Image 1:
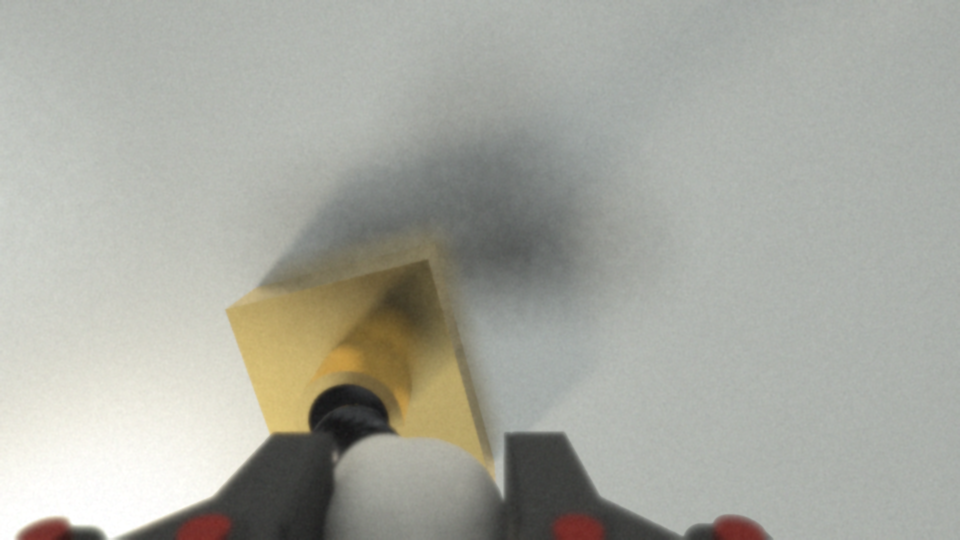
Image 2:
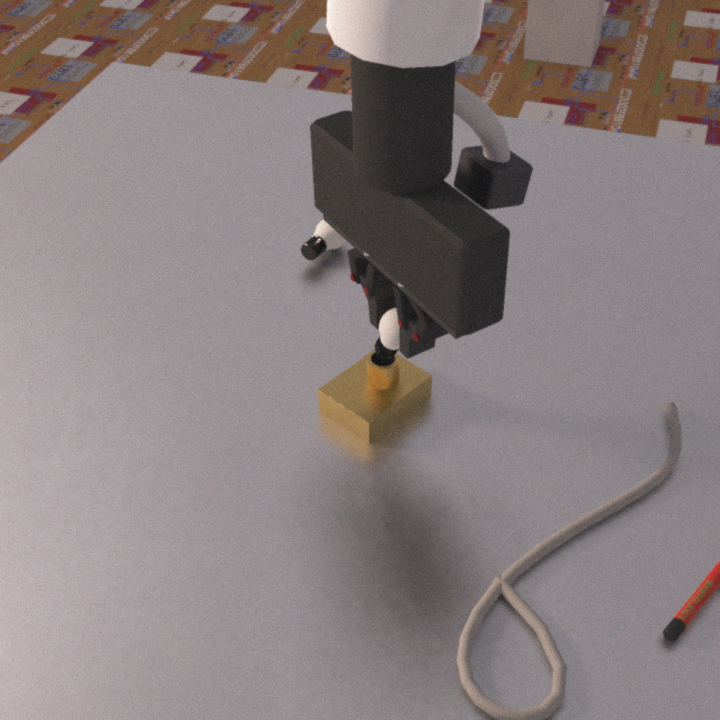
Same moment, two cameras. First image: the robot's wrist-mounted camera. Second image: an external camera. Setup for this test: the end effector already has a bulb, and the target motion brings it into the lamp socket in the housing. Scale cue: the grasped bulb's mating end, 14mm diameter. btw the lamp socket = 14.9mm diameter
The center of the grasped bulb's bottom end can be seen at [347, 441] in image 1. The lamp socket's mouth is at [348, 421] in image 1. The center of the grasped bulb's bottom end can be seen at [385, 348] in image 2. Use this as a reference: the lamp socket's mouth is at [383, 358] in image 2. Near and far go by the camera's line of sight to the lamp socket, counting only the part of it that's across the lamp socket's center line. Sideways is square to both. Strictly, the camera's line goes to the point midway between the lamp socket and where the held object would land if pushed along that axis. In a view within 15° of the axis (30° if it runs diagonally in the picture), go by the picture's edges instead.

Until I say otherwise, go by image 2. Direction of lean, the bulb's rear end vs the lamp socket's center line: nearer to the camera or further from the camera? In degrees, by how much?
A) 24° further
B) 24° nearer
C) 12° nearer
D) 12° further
B
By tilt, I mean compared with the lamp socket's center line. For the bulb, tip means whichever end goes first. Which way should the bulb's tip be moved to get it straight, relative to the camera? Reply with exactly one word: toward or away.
toward
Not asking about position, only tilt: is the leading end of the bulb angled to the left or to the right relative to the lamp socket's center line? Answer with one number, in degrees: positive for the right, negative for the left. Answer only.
-17
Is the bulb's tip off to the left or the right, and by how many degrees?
The left, 17°
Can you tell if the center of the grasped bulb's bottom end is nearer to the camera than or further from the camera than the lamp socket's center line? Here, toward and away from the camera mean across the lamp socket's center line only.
Nearer
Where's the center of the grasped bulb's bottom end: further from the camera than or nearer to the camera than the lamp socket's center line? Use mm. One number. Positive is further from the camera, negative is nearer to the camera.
-1.0
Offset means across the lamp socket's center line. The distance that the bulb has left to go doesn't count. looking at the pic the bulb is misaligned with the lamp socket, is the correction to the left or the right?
to the left
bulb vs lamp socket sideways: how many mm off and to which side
1.3 mm, right
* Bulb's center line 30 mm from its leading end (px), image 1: [420, 535]
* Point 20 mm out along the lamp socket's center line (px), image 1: [322, 482]
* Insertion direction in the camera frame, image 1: [-0.01, -0.22, 0.98]
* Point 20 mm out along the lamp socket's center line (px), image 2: [382, 332]
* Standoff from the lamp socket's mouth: 8.5 mm
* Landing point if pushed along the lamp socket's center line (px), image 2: [385, 359]
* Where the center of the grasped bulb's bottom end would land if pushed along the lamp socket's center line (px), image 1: [357, 419]
